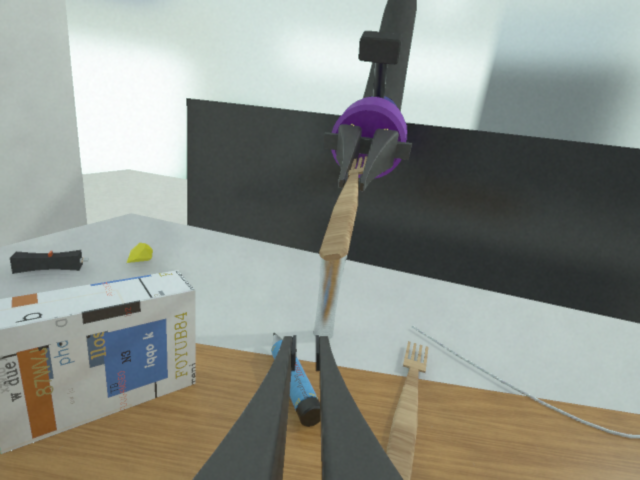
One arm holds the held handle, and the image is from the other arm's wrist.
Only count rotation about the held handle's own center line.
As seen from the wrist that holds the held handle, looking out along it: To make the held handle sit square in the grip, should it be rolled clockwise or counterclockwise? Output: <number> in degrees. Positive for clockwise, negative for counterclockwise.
-20
